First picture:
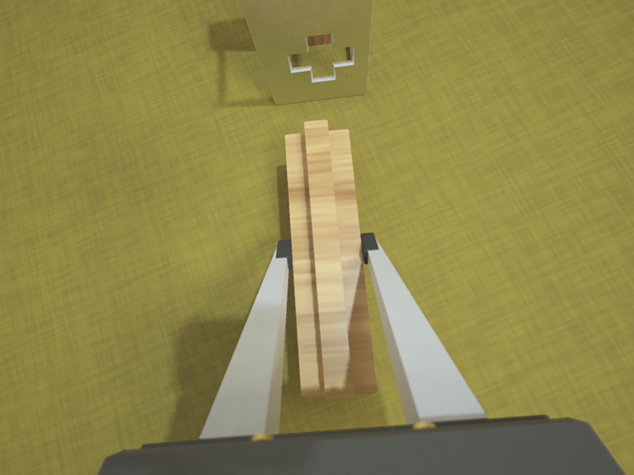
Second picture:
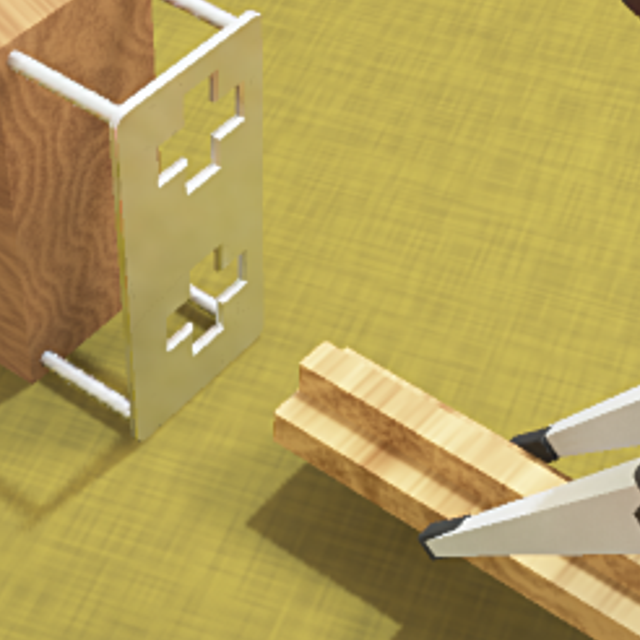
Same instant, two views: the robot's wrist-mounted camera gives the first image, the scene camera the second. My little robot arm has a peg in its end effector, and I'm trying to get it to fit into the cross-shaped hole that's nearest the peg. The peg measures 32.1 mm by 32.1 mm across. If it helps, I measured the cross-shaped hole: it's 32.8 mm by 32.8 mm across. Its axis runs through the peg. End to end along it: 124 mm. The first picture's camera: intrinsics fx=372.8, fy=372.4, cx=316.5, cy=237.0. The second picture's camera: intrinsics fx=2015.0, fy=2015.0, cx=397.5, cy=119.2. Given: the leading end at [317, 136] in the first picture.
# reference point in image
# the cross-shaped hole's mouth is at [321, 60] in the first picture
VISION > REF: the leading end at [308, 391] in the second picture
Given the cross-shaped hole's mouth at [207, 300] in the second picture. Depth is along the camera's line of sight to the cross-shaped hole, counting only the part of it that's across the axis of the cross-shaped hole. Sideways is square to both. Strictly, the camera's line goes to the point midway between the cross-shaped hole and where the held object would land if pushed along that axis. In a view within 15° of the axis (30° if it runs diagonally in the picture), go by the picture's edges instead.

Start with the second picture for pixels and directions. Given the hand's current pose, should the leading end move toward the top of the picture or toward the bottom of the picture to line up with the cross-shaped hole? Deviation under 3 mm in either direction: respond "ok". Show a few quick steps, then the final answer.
Leading end at [308, 391], cross-shaped hole at [207, 300]
Gap along the axis ≈ 41.3 mm
Pushed straight in, it lands at [194, 323]
Its miss has a component of 27.2 px toward the bottom of the picture
Scale that way ≈ 3.55 px/mm
Offset = 27.2 / 3.55 = 7.7 mm
Final answer: up
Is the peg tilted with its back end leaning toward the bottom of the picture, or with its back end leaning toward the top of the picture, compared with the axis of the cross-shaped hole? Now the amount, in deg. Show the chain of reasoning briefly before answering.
Leading end at [308, 391]
50 mm back along its center line: [456, 480]
If it were straight, that would be at [456, 480]
The difference has a component of 0.1 px toward the bottom of the picture
At about 3.81 px/mm, that's 0.1 / 3.81 = 0.0 mm
Its back end leans asin(0.0 / 50) = 0° that way
Final answer: 0°
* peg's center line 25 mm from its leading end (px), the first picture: [320, 181]
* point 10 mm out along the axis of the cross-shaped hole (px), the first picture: [323, 76]
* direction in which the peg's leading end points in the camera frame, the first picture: [-0.08, -0.97, 0.24]
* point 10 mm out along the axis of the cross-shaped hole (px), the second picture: [234, 315]
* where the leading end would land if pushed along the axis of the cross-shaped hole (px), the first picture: [311, 67]
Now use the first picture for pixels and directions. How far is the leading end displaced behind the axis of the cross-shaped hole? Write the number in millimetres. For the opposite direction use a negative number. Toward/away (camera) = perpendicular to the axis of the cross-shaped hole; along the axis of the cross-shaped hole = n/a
4.9
